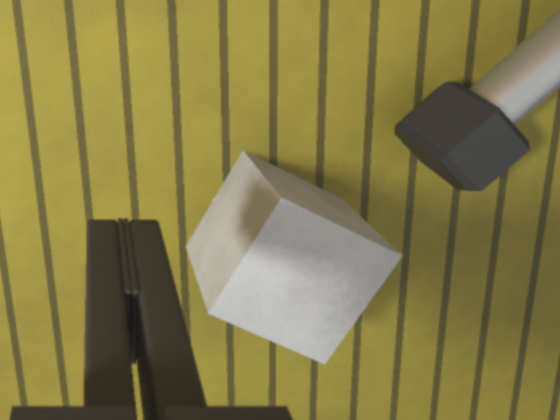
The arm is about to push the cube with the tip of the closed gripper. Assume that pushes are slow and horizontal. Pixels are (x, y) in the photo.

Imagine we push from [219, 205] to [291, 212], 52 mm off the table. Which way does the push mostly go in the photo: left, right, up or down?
right

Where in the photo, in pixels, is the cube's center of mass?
[281, 250]

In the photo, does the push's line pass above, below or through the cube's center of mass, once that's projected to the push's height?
Above it

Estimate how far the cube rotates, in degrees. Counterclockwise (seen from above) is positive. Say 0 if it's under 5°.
-27
